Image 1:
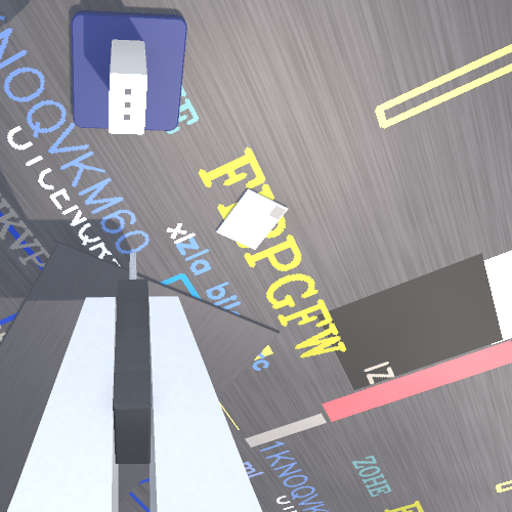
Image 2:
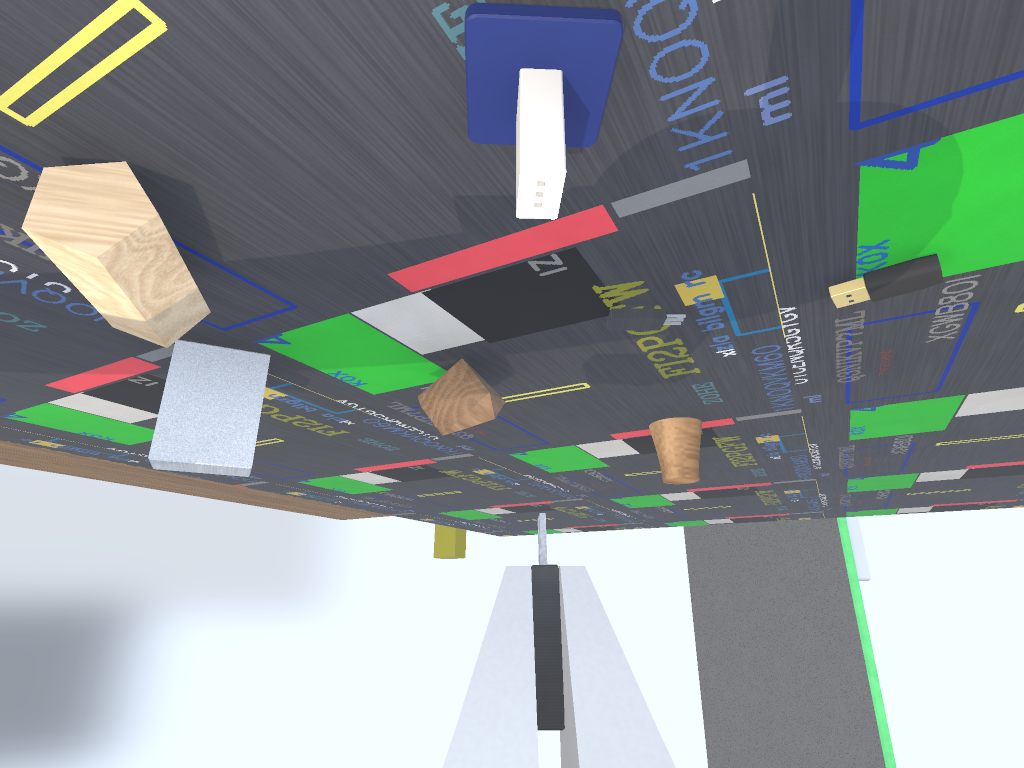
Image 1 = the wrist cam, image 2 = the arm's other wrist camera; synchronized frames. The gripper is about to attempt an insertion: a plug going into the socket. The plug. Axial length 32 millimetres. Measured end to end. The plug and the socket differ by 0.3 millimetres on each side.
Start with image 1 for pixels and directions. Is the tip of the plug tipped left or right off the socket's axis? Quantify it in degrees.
1° right
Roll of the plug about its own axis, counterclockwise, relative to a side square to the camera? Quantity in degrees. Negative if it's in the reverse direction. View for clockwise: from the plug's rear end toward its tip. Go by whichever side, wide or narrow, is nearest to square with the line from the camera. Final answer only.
1
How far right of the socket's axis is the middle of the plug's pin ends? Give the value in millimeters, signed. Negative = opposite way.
0.8
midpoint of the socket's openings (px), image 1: (127, 104)
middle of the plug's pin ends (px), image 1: (133, 272)
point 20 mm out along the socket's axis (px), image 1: (127, 138)
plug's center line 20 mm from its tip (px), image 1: (132, 362)
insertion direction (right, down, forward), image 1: [-0.03, -0.58, 0.81]
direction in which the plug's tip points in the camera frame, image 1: [-0.01, -0.58, 0.81]
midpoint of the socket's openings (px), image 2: (539, 195)
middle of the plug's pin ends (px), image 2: (541, 516)
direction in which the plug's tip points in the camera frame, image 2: [-0.01, -0.93, 0.36]
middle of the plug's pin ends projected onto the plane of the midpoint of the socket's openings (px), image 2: (536, 195)
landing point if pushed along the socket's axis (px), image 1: (130, 105)
